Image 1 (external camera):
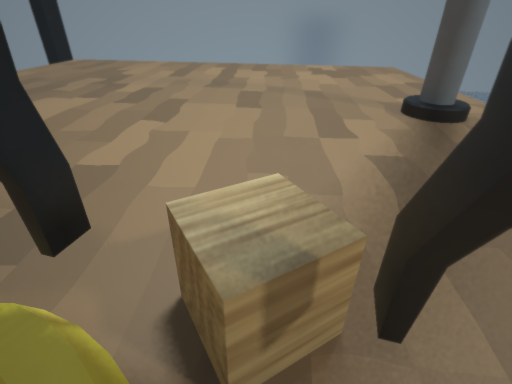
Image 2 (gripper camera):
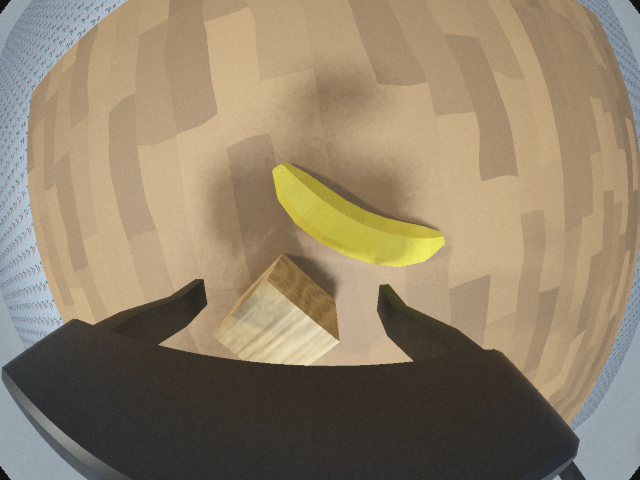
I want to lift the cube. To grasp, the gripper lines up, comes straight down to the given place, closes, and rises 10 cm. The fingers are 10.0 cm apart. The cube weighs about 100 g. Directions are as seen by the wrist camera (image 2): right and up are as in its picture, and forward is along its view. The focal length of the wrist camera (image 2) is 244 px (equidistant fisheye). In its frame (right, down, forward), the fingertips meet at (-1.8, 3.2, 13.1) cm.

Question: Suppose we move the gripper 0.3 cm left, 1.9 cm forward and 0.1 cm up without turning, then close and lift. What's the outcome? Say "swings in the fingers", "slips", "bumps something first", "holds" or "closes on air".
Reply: slips

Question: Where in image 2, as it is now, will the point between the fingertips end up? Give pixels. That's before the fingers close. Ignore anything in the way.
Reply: (287, 288)

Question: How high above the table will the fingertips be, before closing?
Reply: 3.3 cm
